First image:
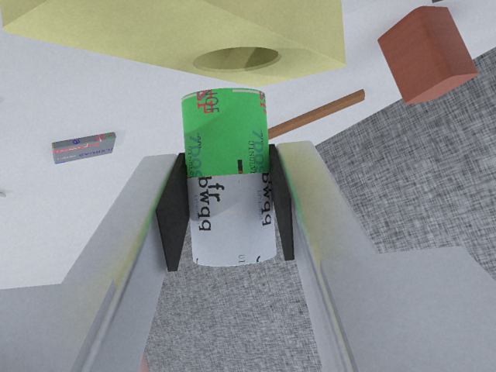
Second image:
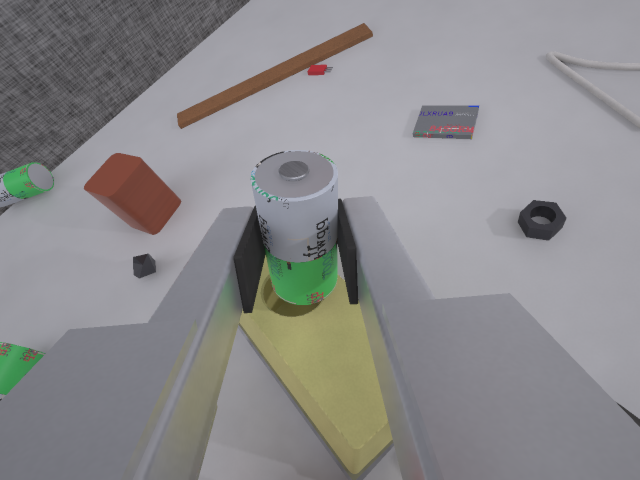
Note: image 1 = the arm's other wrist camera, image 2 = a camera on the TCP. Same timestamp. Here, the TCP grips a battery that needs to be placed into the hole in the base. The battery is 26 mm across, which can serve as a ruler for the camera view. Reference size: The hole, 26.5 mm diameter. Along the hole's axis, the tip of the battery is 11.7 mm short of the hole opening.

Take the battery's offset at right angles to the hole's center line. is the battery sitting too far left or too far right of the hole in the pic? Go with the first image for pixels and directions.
too far left

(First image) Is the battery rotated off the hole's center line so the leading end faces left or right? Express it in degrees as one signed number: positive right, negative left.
1

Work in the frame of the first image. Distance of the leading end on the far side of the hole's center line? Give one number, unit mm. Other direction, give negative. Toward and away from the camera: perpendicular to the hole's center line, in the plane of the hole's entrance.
-4.1

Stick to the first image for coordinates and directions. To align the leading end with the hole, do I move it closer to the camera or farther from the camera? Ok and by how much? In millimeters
Farther, 4.1 mm
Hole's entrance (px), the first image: (237, 61)
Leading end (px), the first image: (223, 96)
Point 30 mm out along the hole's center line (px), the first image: (245, 155)
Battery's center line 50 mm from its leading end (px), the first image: (234, 257)
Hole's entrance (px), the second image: (293, 288)
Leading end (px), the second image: (304, 277)
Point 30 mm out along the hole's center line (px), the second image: (286, 238)
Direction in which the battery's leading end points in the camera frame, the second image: [0.04, 0.71, 0.71]
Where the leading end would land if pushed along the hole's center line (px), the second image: (306, 295)
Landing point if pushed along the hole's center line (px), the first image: (219, 58)
